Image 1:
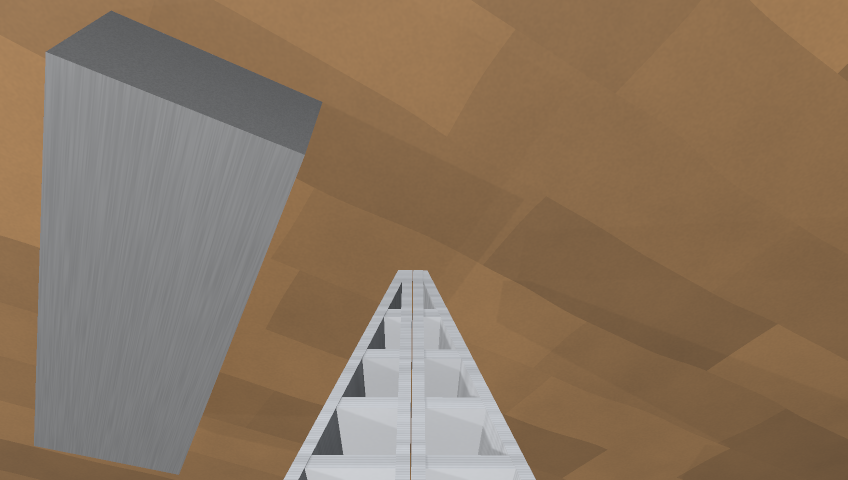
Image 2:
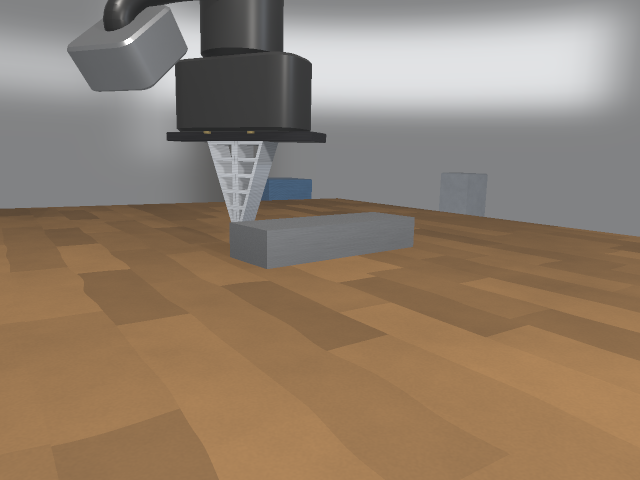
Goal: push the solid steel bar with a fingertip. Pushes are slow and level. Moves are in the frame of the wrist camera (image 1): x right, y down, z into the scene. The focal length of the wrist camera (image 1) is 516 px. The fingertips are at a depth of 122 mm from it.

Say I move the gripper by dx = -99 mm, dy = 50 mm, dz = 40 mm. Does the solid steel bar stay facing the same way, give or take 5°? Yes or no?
No

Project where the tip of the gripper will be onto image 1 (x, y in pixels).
(99, 440)

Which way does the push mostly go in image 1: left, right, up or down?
left
